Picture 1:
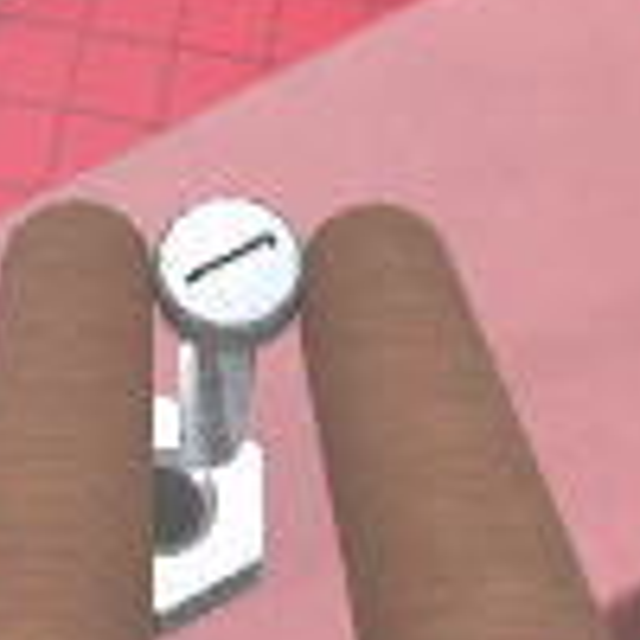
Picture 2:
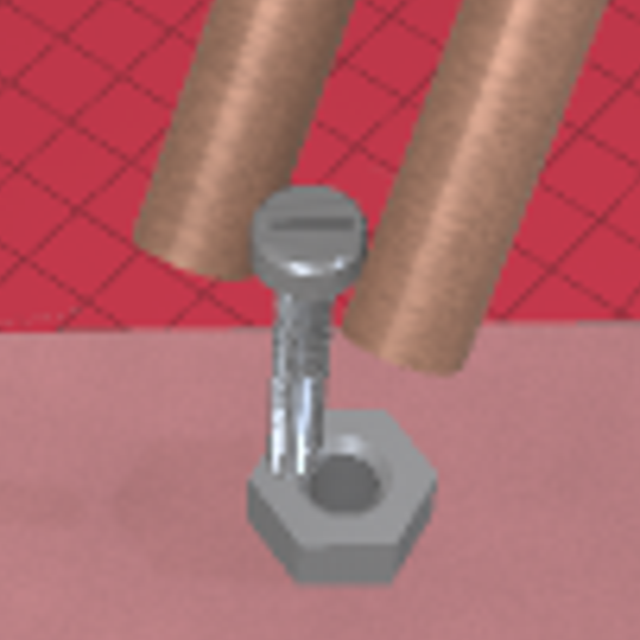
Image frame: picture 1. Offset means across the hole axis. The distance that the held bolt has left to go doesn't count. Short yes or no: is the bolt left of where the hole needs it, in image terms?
No
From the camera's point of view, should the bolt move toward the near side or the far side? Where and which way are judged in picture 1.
Toward the near side.
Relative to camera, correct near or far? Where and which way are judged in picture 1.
Near
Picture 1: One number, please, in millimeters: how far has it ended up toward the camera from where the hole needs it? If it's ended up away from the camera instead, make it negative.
-3.5 mm
